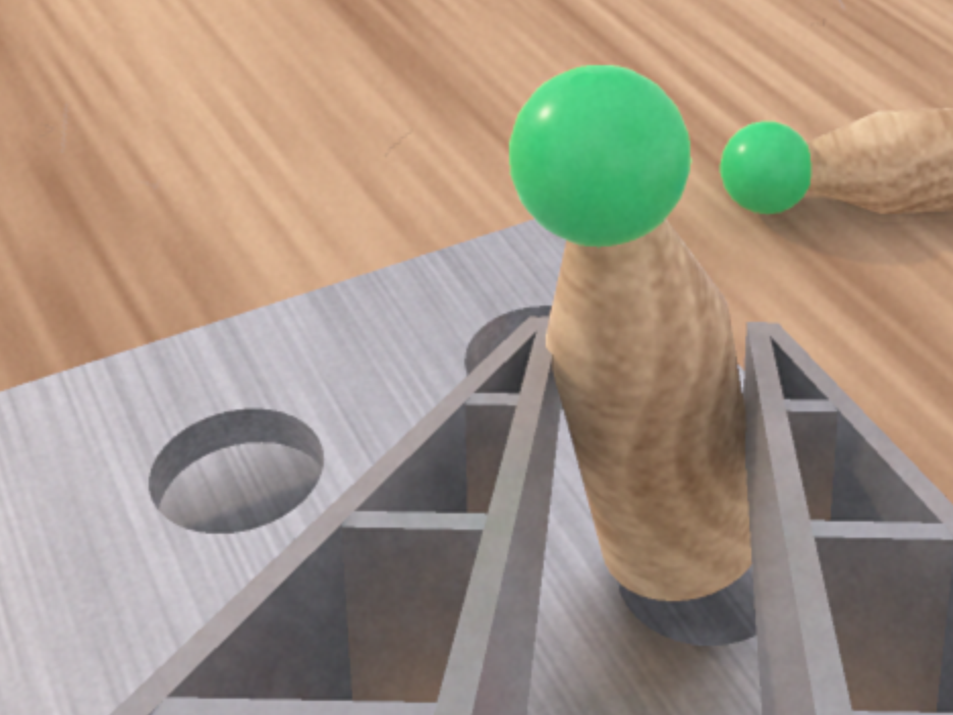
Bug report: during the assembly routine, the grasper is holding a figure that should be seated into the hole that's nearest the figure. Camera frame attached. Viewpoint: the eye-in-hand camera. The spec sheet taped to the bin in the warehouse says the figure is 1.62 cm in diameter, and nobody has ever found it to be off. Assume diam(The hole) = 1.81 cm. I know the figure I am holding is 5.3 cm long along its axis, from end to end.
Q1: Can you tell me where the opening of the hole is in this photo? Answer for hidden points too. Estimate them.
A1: (706, 570)
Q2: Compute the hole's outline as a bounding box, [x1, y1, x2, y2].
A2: [616, 503, 796, 645]
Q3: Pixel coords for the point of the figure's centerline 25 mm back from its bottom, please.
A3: (642, 348)
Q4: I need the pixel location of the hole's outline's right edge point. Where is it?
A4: (797, 576)
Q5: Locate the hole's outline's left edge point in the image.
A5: (616, 565)
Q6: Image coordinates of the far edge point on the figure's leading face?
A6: (686, 479)
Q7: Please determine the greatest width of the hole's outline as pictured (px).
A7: 181
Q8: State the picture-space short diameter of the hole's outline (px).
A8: 142
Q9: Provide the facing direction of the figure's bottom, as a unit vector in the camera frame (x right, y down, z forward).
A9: [0.15, 0.79, 0.60]
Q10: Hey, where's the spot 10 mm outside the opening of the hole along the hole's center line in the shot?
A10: (710, 502)
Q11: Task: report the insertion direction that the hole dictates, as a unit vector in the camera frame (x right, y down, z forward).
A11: [-0.02, 0.79, 0.61]
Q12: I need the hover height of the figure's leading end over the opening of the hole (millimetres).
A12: 4.8
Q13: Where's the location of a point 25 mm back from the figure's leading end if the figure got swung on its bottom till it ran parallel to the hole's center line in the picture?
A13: (691, 346)
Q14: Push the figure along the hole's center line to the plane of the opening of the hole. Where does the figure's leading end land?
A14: (682, 569)
